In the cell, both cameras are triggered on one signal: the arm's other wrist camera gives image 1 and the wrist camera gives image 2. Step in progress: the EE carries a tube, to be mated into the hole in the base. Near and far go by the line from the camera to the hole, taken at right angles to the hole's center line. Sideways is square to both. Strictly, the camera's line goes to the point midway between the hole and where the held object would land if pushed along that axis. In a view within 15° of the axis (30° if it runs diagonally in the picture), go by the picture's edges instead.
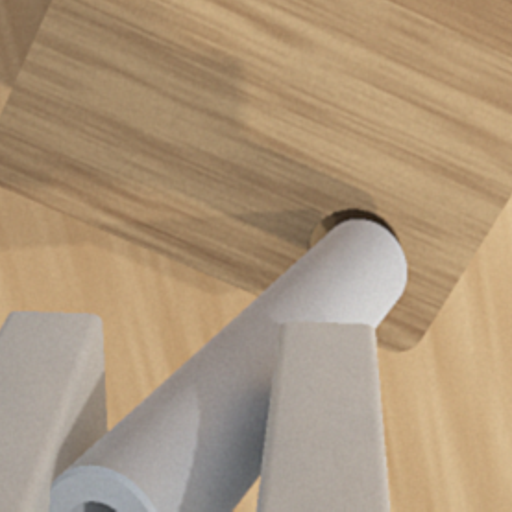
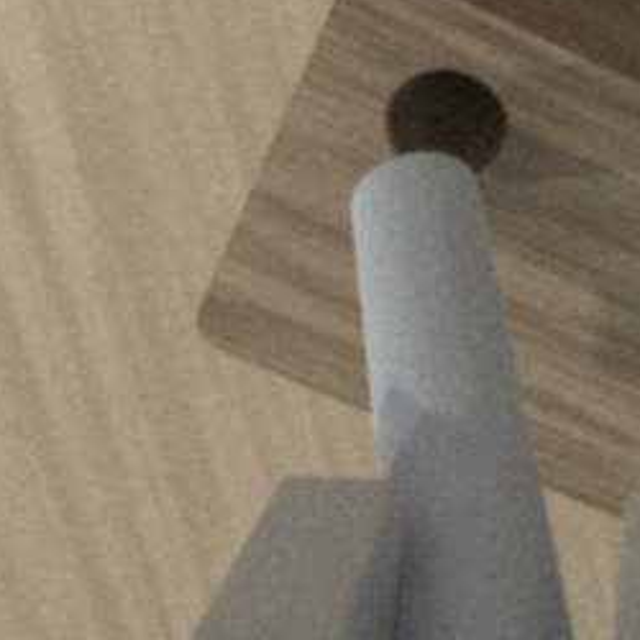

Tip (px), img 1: (362, 266)
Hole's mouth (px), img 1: (353, 248)
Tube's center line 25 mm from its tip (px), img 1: (292, 342)
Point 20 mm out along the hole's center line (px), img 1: (349, 347)
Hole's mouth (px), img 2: (447, 126)
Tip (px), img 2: (415, 199)
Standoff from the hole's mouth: 8.9 mm
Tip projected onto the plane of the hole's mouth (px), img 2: (435, 158)
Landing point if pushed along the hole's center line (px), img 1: (363, 226)

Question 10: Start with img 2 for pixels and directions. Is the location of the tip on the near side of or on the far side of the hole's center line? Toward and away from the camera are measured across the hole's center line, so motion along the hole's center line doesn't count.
Far side

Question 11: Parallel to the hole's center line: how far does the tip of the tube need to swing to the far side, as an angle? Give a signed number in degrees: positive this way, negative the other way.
+7

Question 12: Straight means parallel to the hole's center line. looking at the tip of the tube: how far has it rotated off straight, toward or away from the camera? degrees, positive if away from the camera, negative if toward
-7°

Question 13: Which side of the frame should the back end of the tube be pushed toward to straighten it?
Left

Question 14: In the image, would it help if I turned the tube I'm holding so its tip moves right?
Yes

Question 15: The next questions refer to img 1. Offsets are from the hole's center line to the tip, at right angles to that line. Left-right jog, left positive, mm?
1.5 mm

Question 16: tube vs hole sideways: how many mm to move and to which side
1.5 mm, left

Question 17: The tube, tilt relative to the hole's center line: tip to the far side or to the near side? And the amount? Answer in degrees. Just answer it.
Far side, 17°

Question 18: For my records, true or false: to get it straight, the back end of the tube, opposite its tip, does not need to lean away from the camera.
False
